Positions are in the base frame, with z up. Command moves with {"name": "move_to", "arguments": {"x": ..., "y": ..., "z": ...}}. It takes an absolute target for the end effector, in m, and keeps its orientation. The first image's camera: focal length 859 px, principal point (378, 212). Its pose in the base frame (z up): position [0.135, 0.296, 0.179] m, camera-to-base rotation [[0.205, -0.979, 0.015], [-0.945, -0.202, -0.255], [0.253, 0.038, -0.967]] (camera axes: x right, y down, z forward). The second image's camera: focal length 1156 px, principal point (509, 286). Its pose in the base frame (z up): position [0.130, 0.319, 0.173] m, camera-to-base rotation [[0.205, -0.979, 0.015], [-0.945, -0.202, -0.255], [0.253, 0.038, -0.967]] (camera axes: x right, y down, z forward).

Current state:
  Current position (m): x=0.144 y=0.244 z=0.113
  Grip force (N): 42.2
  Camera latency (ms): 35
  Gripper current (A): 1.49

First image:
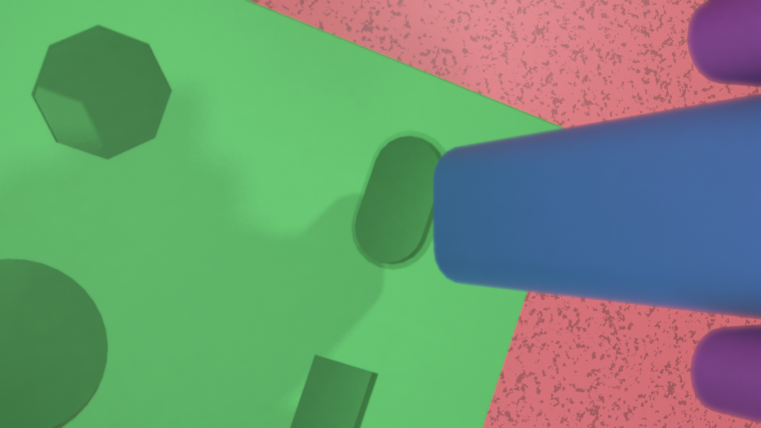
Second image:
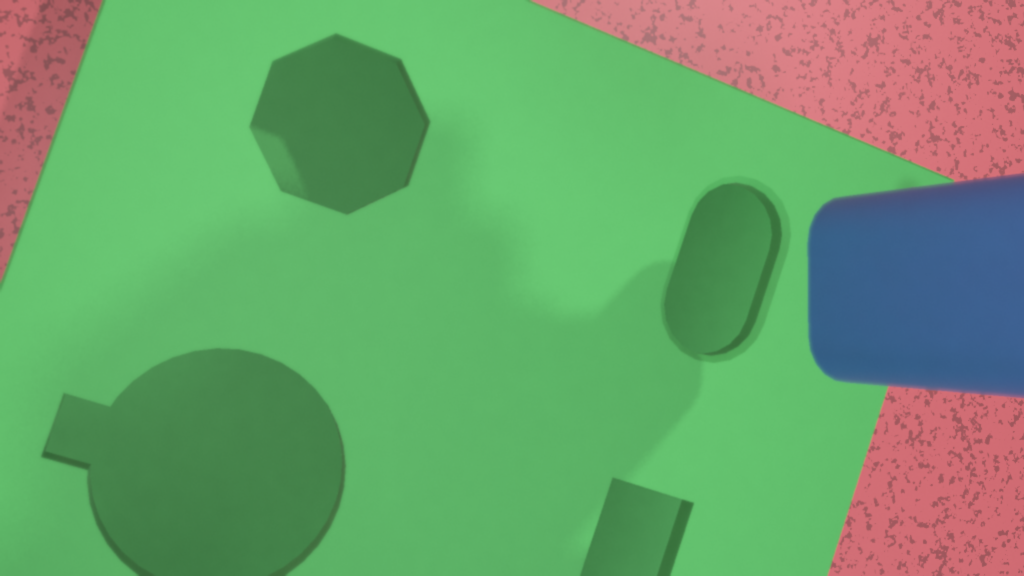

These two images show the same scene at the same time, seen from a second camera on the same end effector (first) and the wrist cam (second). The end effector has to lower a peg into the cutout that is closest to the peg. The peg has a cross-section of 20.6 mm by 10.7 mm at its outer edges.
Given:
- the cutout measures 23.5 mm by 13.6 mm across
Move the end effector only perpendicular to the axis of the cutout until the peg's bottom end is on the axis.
{"name": "move_to", "arguments": {"x": 0.145, "y": 0.246, "z": 0.113}}
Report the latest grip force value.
42.2 N
